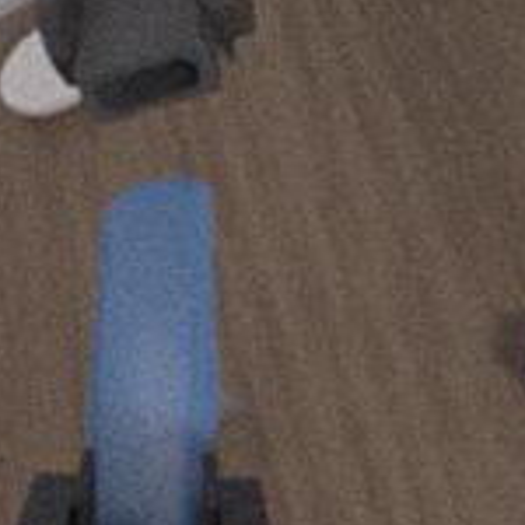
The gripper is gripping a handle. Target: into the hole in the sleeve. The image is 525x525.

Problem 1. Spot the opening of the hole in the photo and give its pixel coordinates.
[147, 84]
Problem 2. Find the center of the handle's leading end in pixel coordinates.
[157, 188]
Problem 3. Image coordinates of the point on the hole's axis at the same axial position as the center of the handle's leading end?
[144, 166]
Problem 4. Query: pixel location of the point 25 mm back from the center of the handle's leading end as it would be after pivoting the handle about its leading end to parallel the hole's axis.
[154, 315]
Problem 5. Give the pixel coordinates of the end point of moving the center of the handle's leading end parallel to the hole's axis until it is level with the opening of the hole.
[159, 105]
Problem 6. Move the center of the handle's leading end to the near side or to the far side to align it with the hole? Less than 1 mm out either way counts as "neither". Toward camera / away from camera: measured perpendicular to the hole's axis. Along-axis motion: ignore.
near side
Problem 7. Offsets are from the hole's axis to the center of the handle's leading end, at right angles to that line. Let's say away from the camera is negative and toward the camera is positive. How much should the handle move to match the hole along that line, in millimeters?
+4.4 mm
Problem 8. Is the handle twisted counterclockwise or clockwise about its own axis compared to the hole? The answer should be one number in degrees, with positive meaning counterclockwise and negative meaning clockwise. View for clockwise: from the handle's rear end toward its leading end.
-2
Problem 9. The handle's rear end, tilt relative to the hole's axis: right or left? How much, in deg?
0 degrees
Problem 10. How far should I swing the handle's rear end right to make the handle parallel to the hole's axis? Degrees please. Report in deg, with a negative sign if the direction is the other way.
0
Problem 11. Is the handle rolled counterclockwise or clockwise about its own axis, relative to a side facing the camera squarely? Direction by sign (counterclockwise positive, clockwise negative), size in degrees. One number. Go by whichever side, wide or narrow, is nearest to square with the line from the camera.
21
